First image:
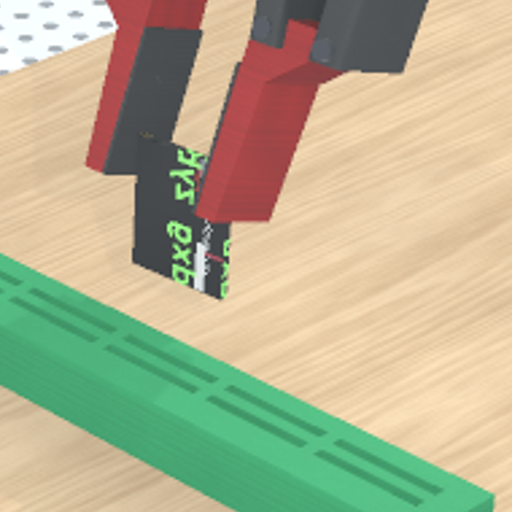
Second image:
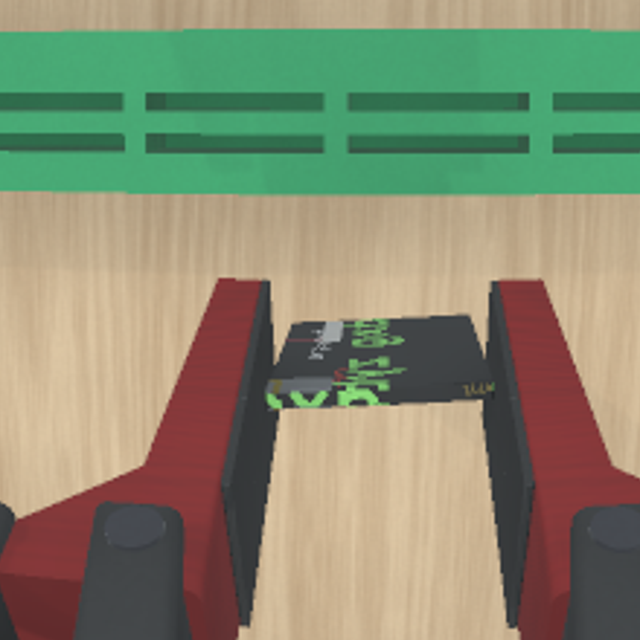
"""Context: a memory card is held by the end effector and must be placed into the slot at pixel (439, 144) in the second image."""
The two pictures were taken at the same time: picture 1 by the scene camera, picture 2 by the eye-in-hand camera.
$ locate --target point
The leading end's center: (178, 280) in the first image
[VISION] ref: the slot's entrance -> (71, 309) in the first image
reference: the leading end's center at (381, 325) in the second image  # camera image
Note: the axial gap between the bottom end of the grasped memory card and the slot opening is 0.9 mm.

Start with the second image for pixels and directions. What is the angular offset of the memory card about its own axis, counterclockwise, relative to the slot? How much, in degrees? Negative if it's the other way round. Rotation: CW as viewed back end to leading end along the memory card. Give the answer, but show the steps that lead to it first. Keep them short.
Across its leading end, its midline runs from (293, 329) to (469, 321)
Matched to the slot, that would run from (293, 325) to (469, 325)
So it's rolled about 3° counterclockwise
So: 3

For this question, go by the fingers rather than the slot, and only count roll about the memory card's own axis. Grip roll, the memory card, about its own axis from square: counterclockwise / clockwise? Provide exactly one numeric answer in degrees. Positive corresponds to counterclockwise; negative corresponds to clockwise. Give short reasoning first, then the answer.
Across its leading end, its midline runs from (293, 329) to (469, 321)
Square in the fingers, that would run from (293, 325) to (469, 325)
So it's rolled about 3° counterclockwise
So: 3

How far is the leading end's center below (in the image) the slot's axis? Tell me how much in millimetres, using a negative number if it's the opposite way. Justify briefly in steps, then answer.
Leading end at (381, 325), slot at (439, 144)
Gap along the axis ≈ 0.9 mm
Pushed straight in, it lands at (381, 324)
Its miss has a component of 180.7 px down in the image
Scale that way ≈ 7.28 px/mm
Offset = 180.7 / 7.28 = 24.8 mm
So: 24.8

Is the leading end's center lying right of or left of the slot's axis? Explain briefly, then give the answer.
Leading end at (381, 325), slot at (439, 144)
Gap along the axis ≈ 0.9 mm
Pushed straight in, it lands at (381, 324)
Its miss has a component of 57.4 px left
Scale that way ≈ 7.42 px/mm
Offset = 57.4 / 7.42 = 7.7 mm
So: left

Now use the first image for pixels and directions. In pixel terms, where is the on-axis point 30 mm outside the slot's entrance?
(75, 187)

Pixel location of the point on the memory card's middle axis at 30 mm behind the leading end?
(184, 157)

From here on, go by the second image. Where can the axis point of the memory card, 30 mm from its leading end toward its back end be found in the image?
(379, 391)

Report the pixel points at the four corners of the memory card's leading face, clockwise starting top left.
(292, 322), (469, 313), (469, 328), (293, 336)

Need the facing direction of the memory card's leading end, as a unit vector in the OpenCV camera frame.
[0.00, -0.01, 1.00]

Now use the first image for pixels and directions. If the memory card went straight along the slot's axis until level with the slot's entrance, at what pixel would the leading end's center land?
(178, 284)
